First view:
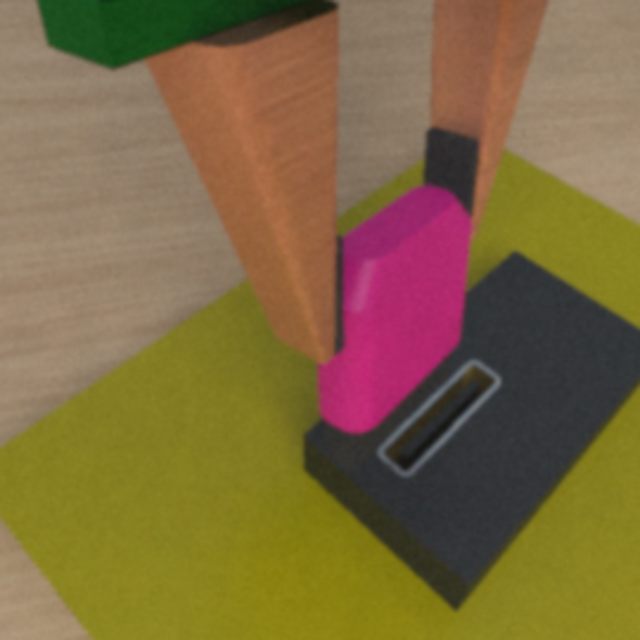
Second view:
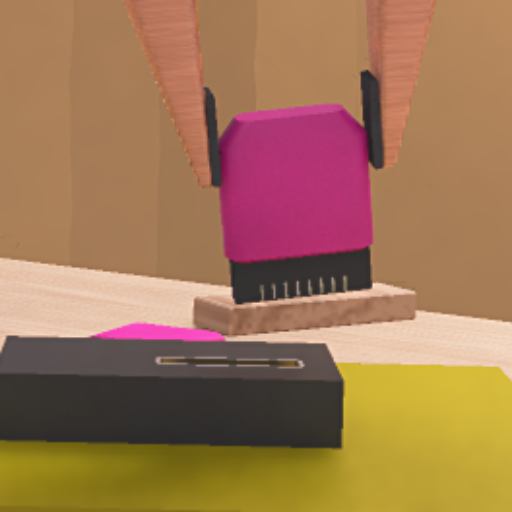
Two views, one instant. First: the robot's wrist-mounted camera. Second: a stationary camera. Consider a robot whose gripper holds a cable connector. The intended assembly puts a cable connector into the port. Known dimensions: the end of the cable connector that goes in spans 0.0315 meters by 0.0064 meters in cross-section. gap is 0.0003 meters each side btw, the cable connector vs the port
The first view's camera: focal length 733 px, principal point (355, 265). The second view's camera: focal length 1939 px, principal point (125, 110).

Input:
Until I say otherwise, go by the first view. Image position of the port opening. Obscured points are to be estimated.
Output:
(442, 414)
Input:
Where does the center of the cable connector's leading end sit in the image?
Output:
(391, 411)
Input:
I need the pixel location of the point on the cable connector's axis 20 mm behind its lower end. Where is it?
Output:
(394, 330)
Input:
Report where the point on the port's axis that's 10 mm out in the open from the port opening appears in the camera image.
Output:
(448, 389)
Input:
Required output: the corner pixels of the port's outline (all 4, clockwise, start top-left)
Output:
(380, 452), (473, 362), (498, 380), (406, 474)
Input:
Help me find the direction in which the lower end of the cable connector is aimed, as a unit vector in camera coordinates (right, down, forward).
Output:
[0.00, 0.81, 0.58]
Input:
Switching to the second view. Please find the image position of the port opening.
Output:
(229, 362)
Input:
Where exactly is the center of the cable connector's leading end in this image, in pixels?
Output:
(302, 292)
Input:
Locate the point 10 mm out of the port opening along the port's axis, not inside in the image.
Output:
(230, 319)
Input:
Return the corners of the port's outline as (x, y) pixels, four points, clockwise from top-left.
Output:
(159, 357), (298, 360), (300, 367), (160, 363)
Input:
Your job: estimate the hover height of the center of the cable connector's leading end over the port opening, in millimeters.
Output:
17
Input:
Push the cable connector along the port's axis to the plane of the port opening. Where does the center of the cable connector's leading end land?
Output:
(299, 366)
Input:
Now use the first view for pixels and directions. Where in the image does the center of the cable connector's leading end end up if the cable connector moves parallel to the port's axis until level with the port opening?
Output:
(384, 455)
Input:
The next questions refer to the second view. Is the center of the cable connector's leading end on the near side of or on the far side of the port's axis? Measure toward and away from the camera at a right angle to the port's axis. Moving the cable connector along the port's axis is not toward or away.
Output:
near side
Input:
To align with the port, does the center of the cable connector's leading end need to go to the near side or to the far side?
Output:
far side
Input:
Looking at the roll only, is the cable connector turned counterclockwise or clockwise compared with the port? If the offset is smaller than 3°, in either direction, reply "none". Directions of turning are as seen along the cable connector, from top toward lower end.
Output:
counterclockwise
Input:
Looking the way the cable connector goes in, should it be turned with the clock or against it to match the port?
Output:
With it
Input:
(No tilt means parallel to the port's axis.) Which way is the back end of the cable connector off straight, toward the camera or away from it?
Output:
Toward the camera, by 10.5°.
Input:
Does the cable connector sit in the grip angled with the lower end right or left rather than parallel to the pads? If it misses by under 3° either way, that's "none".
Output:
none
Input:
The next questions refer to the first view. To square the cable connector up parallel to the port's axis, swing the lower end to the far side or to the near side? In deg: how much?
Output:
10.5° to the far side
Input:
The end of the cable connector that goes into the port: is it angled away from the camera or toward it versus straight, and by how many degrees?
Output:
Toward the camera, 10.5°
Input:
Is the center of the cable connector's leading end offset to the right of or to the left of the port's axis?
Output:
left
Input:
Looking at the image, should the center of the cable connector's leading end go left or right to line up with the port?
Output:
right
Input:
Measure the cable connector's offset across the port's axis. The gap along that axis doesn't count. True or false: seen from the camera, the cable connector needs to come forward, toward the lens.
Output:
False
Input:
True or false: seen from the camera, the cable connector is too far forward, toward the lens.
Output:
True
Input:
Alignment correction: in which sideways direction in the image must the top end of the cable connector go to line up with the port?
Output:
Right
